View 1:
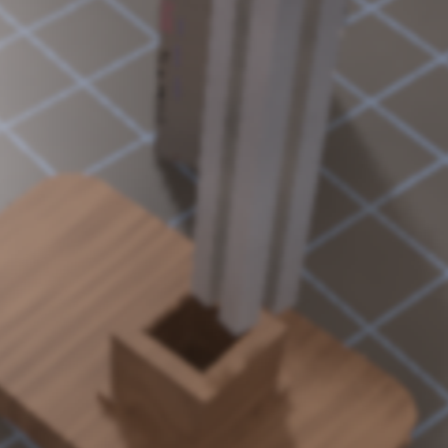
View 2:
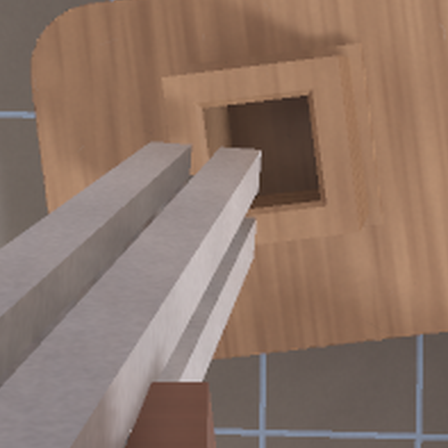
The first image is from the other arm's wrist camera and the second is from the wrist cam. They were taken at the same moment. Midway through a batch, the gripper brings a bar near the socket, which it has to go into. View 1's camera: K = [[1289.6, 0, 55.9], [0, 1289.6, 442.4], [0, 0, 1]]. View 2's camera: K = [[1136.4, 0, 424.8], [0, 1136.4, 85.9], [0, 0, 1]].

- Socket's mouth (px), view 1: (199, 329)
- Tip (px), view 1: (242, 297)
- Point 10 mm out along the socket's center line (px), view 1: (201, 299)
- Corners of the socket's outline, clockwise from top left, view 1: (145, 331), (195, 288), (252, 328), (202, 372)
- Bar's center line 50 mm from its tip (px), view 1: (268, 89)
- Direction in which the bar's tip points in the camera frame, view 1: [0.02, 0.62, 0.78]
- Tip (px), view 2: (202, 199)
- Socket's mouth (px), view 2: (260, 154)
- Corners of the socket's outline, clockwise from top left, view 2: (201, 108), (307, 95), (320, 201), (214, 214)
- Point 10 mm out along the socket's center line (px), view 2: (249, 160)
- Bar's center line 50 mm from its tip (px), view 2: (127, 297)
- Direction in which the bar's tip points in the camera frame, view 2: [-0.05, -0.08, 1.00]
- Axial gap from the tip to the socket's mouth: 12 mm
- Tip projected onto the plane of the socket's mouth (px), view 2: (219, 190)
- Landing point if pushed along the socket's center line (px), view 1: (237, 334)

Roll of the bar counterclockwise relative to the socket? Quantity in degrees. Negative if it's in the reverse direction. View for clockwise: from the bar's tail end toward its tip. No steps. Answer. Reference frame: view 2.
-12

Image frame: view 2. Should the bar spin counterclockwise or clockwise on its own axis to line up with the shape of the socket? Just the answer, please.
Counterclockwise

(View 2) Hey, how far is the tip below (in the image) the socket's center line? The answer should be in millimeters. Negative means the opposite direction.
5

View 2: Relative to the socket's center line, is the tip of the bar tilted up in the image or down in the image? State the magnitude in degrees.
Up, 4°

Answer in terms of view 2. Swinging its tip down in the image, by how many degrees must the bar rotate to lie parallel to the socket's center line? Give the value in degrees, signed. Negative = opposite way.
4

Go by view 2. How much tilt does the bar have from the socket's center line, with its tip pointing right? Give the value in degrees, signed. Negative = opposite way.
-4

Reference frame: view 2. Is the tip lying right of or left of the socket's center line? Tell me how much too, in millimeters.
Left, 6 mm

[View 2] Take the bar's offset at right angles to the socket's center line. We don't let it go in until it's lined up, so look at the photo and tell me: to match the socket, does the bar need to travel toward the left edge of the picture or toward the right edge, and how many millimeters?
Toward the right edge, 6 mm
